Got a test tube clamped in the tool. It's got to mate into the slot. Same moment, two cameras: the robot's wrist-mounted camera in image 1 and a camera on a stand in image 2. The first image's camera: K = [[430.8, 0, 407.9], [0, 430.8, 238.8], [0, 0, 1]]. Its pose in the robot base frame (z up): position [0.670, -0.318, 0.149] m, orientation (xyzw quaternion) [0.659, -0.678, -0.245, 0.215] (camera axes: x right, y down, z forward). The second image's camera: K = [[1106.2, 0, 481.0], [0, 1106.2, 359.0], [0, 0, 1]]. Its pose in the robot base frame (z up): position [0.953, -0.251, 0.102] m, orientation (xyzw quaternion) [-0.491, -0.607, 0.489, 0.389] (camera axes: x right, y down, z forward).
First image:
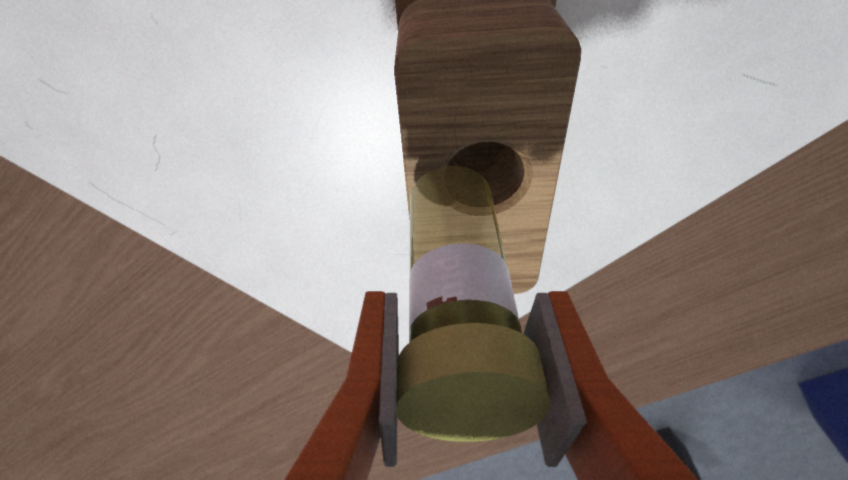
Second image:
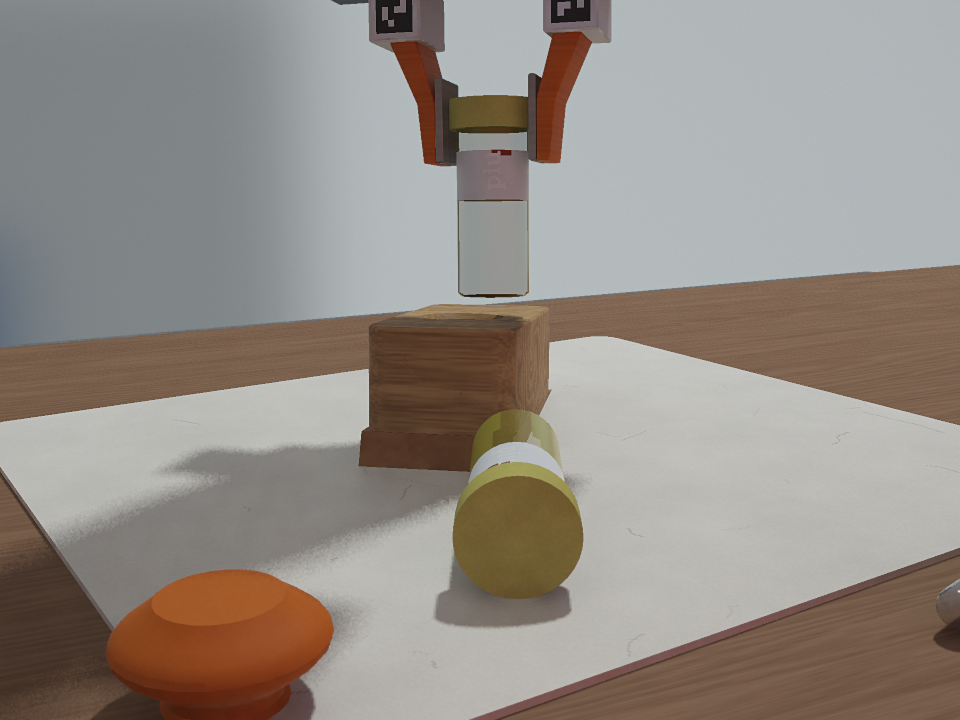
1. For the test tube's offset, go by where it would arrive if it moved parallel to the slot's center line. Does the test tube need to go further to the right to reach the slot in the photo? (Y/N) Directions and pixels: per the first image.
Y
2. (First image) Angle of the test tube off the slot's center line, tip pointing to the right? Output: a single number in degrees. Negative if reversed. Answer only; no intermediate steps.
-1
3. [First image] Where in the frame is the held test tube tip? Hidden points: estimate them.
[450, 197]
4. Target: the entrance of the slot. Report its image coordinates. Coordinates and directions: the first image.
[484, 180]
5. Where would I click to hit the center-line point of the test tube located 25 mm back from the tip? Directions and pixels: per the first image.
[456, 261]
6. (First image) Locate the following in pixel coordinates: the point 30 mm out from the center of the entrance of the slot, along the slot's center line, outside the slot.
[497, 252]
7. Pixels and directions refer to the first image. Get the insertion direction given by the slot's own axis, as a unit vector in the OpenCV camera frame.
[0.02, -0.69, 0.72]
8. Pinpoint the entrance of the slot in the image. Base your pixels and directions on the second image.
[461, 316]
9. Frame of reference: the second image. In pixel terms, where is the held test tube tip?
[493, 295]
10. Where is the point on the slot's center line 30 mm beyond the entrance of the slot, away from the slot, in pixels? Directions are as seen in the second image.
[462, 224]
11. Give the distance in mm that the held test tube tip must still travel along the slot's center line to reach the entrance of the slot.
7.0 mm
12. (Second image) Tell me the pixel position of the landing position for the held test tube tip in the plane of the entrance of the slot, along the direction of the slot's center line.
[493, 317]
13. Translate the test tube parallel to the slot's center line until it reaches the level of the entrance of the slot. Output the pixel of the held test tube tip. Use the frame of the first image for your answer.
[449, 183]
